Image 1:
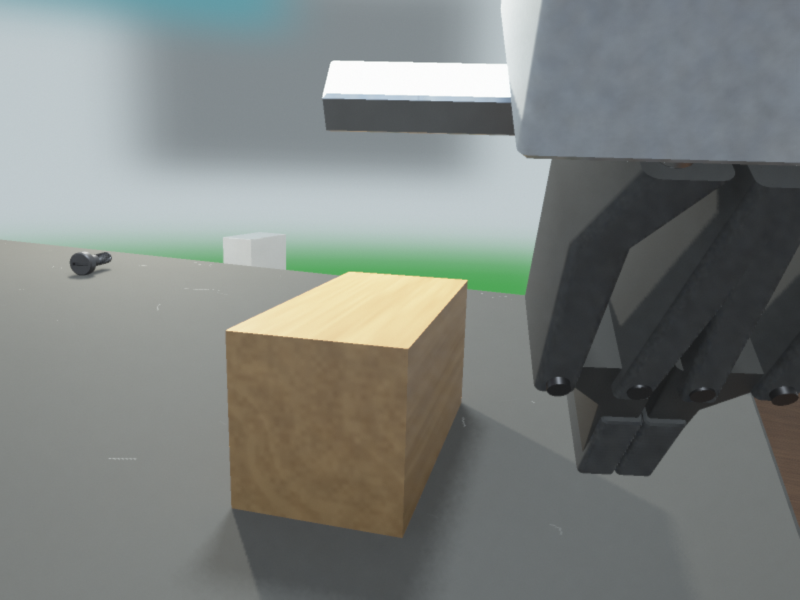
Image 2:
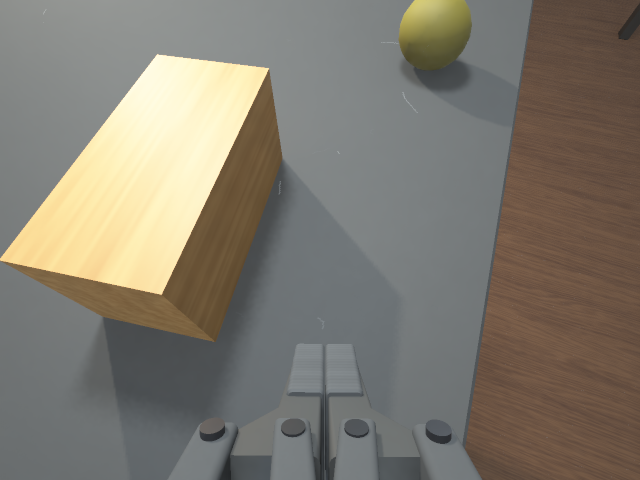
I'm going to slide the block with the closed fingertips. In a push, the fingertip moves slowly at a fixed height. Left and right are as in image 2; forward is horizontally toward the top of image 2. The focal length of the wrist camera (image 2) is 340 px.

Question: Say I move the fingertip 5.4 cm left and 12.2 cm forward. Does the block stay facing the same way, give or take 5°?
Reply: No

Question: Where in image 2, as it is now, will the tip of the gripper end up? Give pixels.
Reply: [211, 112]

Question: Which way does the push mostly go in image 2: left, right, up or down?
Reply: up

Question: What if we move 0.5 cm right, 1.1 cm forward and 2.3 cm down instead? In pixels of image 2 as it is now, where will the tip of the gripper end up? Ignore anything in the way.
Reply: [338, 358]

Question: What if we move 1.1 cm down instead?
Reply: [324, 386]

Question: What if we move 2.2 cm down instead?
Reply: [324, 390]
